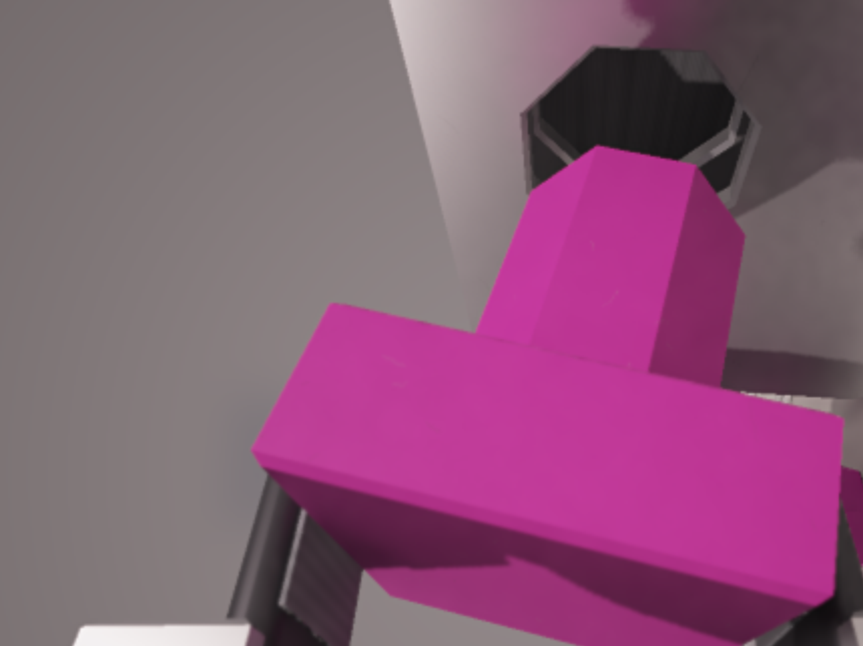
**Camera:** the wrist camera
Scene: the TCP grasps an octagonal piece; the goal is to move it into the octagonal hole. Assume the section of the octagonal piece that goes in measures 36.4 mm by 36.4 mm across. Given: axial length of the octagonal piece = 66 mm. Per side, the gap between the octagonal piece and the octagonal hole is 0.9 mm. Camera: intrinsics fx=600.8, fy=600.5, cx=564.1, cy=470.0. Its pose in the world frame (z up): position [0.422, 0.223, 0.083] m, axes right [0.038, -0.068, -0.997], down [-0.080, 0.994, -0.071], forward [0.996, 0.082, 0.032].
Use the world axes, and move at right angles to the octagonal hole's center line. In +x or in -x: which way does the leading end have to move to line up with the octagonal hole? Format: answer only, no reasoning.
-x

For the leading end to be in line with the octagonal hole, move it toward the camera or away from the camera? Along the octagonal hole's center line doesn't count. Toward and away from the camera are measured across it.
Toward

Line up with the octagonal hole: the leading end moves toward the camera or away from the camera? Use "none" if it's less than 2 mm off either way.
Toward

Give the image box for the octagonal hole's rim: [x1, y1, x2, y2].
[527, 52, 750, 241]

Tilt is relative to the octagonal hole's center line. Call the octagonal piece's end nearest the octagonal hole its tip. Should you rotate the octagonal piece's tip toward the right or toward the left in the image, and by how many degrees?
Toward the left, 9°

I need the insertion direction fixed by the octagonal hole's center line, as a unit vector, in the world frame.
[0.45, -0.89, 0.00]

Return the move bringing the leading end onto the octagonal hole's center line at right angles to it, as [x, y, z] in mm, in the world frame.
[-4.3, -2.2, 0.5]

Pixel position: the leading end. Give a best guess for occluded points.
[632, 242]

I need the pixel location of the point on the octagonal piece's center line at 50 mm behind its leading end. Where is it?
[562, 492]

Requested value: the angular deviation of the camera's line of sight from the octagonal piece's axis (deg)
44°

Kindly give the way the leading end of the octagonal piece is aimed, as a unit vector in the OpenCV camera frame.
[0.25, -0.87, 0.42]

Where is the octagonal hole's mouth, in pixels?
[634, 162]

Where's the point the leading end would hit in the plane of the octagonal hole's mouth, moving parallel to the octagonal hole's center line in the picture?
[635, 184]

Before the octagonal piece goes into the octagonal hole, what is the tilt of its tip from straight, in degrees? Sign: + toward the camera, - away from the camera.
-4°

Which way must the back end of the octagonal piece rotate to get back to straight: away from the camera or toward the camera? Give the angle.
Away from the camera, 4°

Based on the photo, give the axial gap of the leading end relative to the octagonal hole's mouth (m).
0.0138 m
